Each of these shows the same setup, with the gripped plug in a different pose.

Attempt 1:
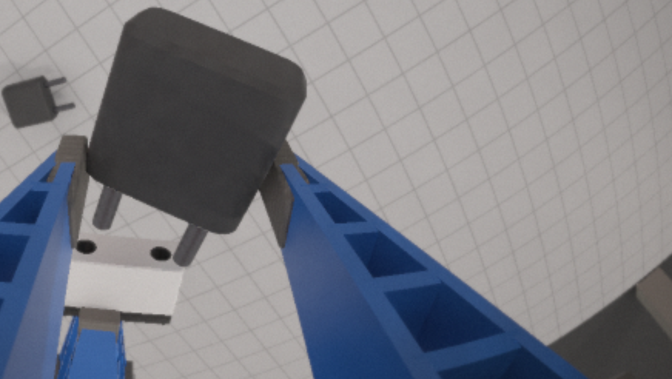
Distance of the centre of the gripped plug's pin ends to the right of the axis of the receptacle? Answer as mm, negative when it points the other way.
3.8
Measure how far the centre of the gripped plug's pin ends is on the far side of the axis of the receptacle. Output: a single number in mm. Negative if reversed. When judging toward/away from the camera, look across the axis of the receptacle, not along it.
-12.3
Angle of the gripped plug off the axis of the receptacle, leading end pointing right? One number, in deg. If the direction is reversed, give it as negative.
-9
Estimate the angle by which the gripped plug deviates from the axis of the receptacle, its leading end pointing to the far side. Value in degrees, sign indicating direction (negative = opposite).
4
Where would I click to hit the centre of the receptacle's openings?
(123, 250)
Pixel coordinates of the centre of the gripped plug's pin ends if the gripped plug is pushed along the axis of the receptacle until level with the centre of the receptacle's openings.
(133, 287)

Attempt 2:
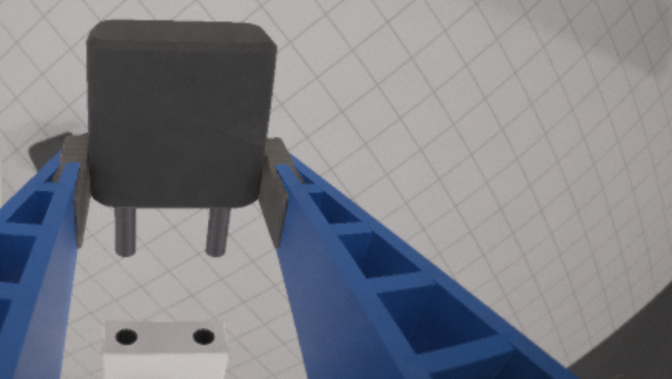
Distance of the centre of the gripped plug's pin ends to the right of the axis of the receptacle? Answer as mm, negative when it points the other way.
0.0
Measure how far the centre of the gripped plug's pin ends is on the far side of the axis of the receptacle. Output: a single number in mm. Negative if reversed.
0.0
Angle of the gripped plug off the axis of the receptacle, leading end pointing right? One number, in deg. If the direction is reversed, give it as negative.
0
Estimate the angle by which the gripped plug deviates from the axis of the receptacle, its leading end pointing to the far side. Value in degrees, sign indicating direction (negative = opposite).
0
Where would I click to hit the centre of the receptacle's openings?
(165, 337)
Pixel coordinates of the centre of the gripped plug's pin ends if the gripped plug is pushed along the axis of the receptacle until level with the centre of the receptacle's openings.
(165, 337)

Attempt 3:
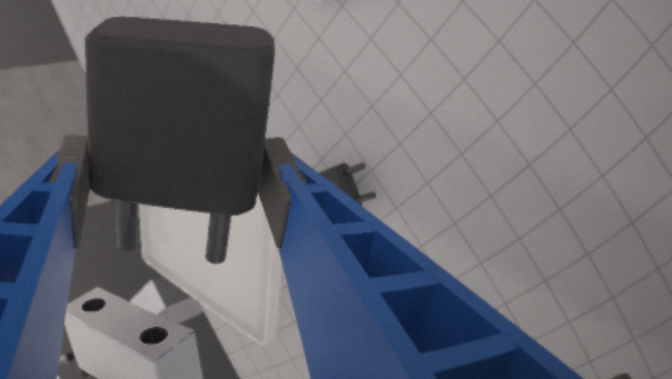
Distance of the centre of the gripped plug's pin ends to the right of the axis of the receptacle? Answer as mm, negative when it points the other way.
13.0
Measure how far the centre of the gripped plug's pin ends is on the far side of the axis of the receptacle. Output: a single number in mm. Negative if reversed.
7.3
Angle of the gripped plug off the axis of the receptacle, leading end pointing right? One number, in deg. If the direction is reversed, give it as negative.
-10
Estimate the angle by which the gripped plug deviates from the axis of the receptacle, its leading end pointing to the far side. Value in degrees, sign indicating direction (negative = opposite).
13
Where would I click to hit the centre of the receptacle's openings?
(121, 319)
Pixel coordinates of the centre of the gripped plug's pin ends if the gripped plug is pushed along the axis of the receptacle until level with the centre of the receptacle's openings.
(177, 288)

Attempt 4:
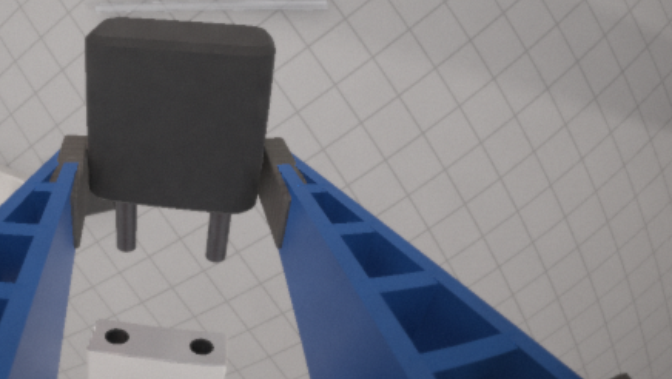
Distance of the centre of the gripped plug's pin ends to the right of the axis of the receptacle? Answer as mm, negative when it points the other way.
0.5
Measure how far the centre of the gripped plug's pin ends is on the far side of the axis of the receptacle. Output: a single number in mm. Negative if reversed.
5.8
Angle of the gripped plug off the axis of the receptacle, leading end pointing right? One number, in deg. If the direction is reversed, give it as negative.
2
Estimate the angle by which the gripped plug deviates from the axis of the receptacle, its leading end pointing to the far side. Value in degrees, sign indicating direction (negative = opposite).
7
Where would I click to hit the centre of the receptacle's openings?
(159, 342)
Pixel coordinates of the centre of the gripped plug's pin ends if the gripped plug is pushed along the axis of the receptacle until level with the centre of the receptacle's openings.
(163, 325)

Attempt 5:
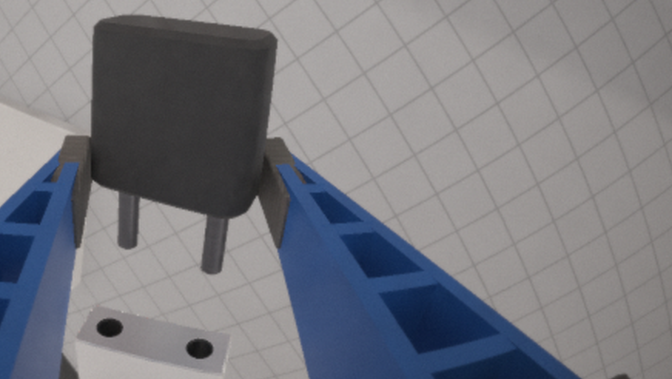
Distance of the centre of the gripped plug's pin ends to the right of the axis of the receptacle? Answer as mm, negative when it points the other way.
2.0
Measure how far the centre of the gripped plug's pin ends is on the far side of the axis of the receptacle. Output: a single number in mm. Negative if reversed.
12.3
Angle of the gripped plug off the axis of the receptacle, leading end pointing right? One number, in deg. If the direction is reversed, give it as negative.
-1
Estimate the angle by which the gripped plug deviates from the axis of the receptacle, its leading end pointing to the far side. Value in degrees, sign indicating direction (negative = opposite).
-5
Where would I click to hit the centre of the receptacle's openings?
(153, 338)
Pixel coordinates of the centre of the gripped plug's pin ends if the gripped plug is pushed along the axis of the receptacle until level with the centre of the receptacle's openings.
(165, 298)
